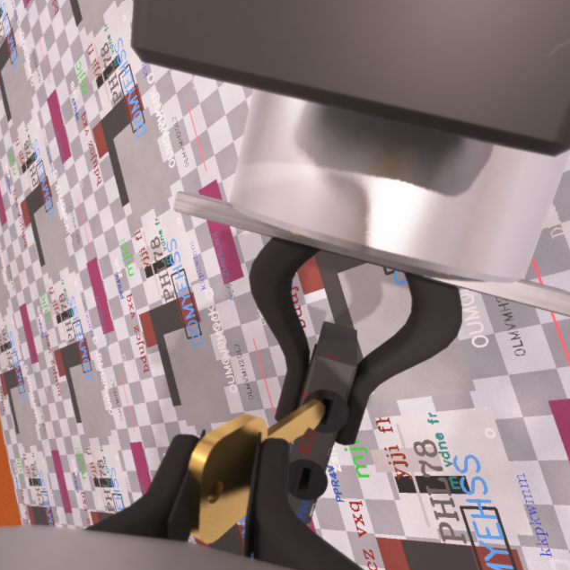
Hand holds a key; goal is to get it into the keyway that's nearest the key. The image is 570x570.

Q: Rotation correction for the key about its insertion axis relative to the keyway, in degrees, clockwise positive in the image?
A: +11.8

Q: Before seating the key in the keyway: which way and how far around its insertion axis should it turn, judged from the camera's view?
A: clockwise 11.8°

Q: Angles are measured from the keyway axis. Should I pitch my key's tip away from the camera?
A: No.

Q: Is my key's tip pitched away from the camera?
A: Yes.

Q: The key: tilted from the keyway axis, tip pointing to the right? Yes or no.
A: Yes

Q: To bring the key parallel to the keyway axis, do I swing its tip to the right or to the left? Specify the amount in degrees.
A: 23.4° left

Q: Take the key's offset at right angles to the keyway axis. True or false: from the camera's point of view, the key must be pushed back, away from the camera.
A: True

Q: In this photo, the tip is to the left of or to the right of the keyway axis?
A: Left
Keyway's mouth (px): (325, 411)
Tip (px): (320, 409)
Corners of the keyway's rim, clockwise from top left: (323, 397), (333, 400), (326, 425), (316, 422)
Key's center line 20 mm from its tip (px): (281, 437)
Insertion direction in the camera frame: [0.15, -0.17, 0.97]
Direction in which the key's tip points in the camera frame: [0.53, -0.06, 0.85]
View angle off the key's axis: 34.5°
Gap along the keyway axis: 1.9 mm
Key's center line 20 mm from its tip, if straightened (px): (313, 451)
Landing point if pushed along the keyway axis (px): (321, 405)
